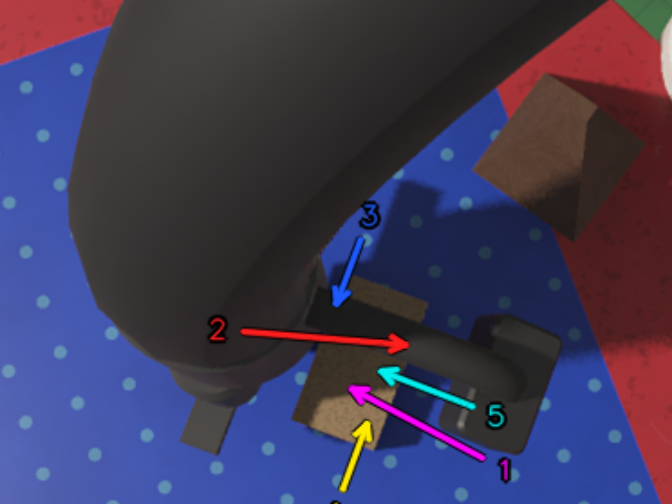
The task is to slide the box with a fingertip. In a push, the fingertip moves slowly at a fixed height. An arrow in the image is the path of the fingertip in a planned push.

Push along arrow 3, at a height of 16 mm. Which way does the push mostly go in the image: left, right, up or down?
down

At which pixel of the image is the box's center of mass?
(360, 362)

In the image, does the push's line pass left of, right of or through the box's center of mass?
Left of it

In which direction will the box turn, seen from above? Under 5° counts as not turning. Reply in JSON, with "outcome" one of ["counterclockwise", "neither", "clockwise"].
{"outcome": "counterclockwise"}
